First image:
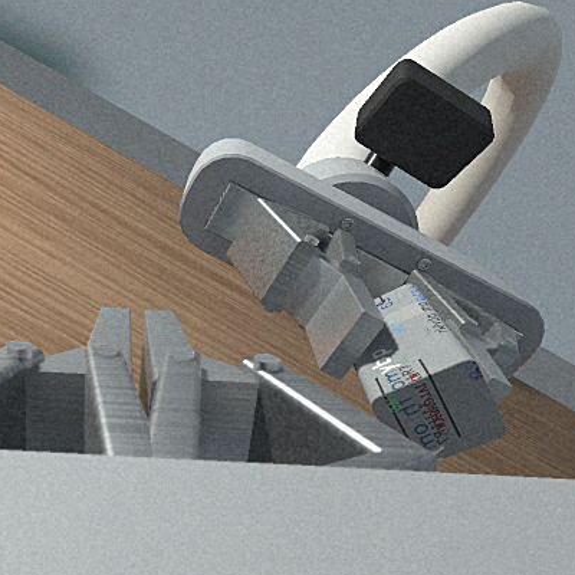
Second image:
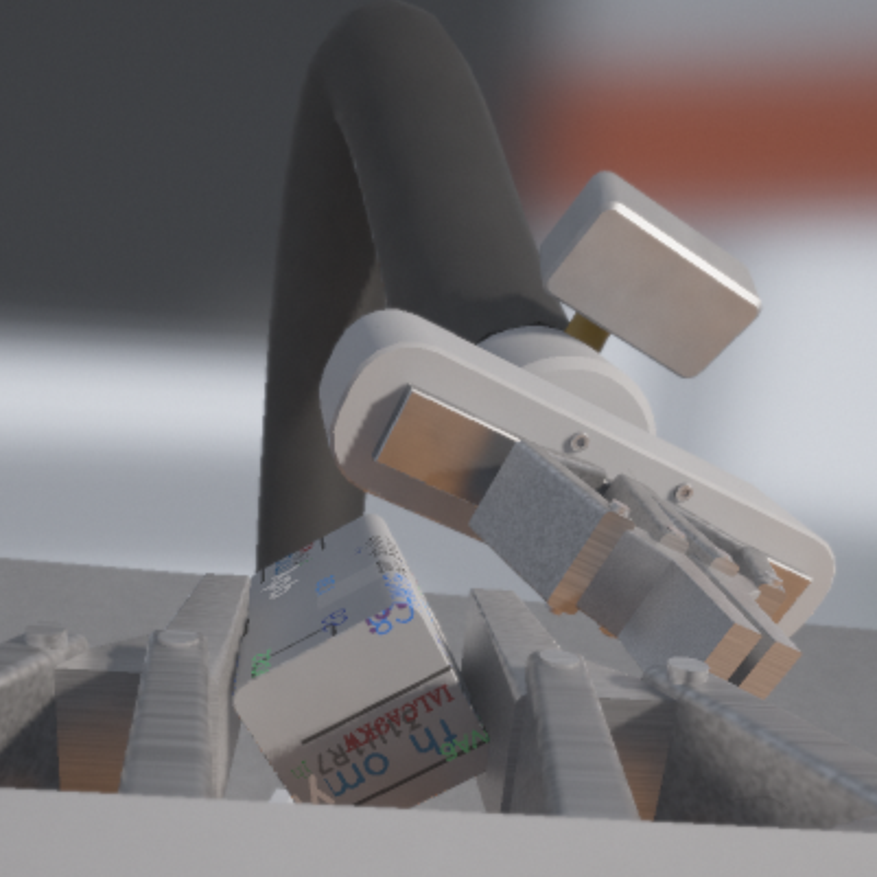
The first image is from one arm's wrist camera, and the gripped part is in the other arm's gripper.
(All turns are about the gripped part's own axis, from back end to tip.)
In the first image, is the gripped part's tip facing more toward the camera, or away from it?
toward
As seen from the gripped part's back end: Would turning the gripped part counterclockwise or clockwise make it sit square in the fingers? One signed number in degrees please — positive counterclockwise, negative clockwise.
-31.7
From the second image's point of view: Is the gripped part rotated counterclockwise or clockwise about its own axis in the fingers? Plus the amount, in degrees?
31.7 degrees counterclockwise
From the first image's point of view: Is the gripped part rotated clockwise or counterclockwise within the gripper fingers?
clockwise
